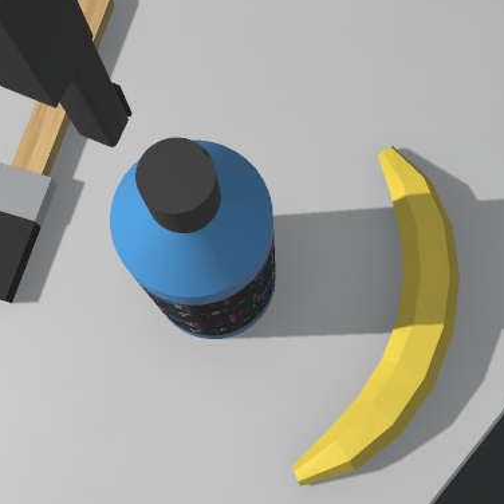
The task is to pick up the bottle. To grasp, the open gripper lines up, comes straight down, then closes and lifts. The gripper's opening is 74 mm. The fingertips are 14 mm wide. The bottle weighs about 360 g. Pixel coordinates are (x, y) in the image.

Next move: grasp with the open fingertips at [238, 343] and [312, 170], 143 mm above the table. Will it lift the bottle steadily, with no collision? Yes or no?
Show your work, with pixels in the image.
Way in: clear.
Between the pads: nothing. They close 12 mm to the side of it.
Answer: No
